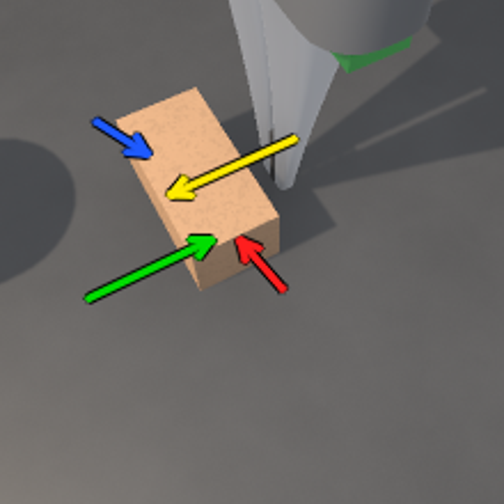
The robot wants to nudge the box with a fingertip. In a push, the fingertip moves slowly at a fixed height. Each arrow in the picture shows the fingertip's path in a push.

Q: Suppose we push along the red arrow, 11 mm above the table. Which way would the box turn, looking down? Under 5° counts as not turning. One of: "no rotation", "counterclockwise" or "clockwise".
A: no rotation
